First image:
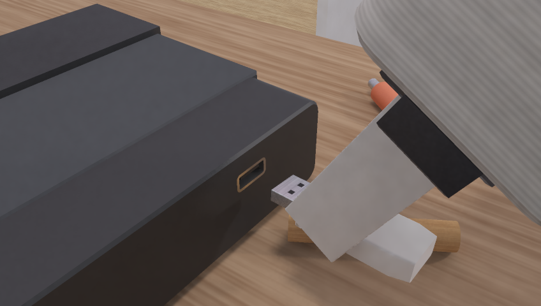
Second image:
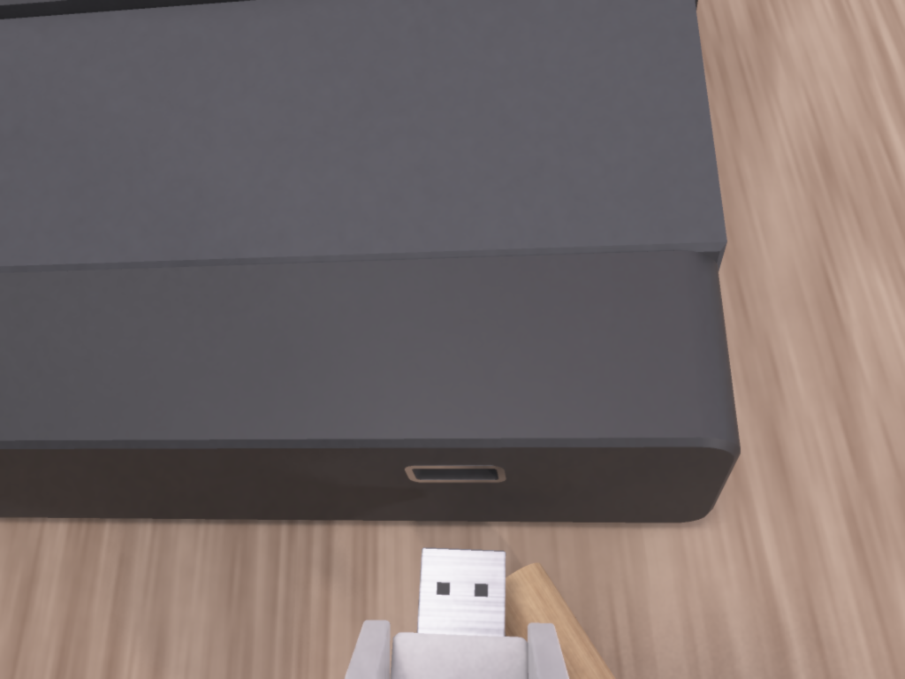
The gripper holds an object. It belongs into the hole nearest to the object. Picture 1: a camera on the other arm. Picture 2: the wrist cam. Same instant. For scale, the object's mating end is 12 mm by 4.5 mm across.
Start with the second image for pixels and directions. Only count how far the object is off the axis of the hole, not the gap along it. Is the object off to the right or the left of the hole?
It's off to the right.
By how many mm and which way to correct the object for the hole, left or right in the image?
1.7 mm left
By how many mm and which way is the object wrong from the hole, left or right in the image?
1.7 mm right
